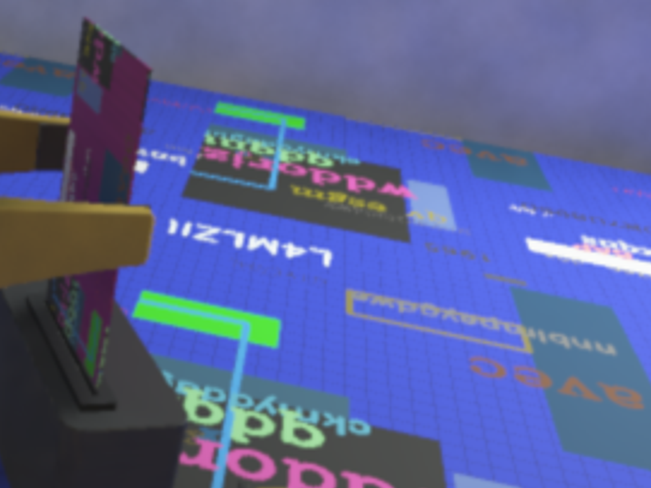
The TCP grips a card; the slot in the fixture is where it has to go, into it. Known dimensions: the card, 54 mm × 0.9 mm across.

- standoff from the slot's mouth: 2.1 mm
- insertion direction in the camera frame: [-0.13, 0.86, 0.50]
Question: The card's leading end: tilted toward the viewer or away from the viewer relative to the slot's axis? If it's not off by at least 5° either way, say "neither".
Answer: neither
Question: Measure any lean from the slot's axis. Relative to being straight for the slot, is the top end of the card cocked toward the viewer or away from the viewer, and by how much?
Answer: Away from the viewer, 2°
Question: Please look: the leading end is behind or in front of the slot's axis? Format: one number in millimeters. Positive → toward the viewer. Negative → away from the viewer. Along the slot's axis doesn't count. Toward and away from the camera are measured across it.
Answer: 1.3
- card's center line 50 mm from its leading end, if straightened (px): [93, 178]
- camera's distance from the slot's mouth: 30.4 cm
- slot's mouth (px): [68, 343]
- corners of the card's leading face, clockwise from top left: [47, 300], [49, 300], [98, 385], [94, 385]
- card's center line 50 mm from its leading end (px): [94, 176]
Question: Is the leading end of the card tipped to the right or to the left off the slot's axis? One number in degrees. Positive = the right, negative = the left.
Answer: 0
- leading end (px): [70, 339]
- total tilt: 2°
